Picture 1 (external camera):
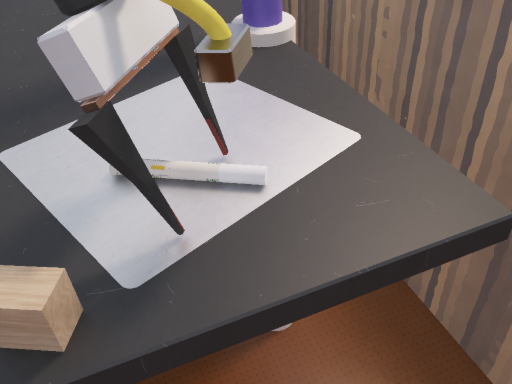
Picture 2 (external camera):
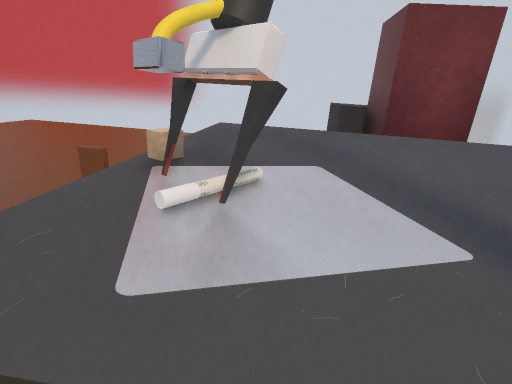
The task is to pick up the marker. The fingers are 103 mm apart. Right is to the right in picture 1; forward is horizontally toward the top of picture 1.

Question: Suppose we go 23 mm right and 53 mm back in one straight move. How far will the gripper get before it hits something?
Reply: About 30 mm
